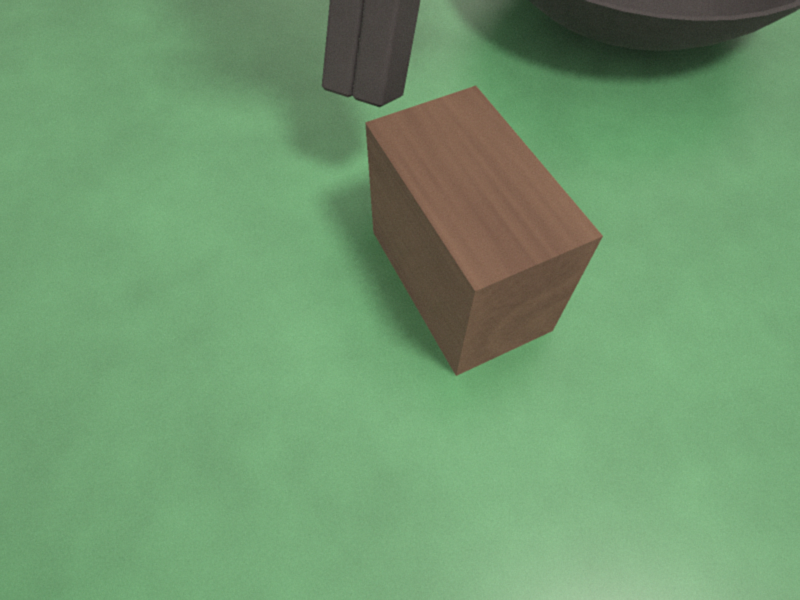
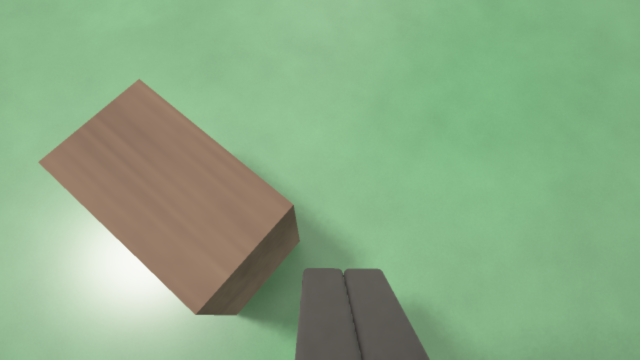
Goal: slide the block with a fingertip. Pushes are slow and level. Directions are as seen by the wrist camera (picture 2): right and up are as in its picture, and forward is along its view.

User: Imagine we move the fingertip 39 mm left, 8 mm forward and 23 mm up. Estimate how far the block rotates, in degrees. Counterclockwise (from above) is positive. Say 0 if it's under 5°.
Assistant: 0
